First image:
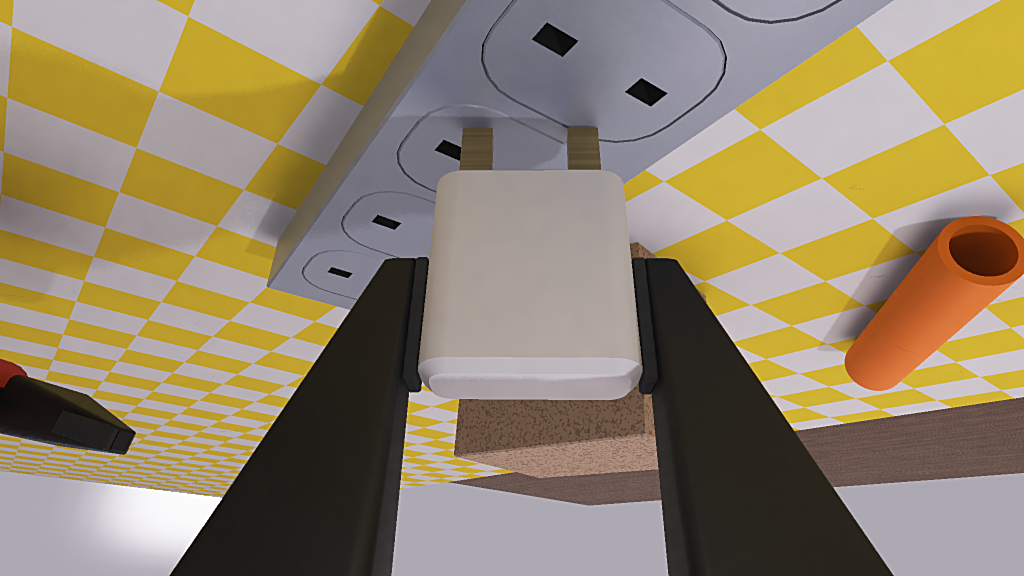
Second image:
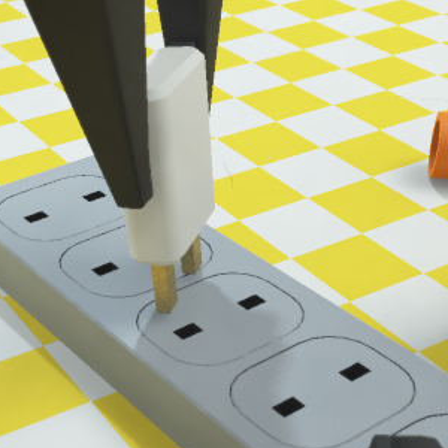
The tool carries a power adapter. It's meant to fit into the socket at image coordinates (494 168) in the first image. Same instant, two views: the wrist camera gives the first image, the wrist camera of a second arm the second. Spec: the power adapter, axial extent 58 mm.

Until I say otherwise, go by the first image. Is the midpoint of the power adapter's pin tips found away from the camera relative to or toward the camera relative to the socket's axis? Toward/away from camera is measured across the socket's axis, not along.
toward
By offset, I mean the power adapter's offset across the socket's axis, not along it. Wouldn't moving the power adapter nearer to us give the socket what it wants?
No
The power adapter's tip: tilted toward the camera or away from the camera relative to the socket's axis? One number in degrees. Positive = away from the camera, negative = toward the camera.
+7
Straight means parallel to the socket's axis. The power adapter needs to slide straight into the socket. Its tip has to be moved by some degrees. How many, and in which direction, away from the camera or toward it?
7 degrees, toward the camera.
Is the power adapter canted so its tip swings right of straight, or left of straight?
Left
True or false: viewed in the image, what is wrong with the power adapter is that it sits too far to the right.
True
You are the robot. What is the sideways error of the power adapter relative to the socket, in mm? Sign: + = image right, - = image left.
+7.4 mm
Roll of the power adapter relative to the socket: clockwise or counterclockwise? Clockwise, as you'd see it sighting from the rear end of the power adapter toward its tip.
counterclockwise
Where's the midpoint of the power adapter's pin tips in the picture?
(530, 133)
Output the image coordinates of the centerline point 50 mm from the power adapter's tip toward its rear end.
(529, 343)
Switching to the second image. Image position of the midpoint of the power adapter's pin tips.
(180, 288)
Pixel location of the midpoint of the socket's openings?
(220, 316)
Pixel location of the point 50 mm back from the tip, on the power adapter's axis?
(161, 102)
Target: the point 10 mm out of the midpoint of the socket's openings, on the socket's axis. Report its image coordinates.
(221, 284)
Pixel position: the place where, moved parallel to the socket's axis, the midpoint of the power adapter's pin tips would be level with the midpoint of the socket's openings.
(180, 290)
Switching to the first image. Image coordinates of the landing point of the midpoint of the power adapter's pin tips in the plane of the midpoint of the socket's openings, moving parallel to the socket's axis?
(530, 129)
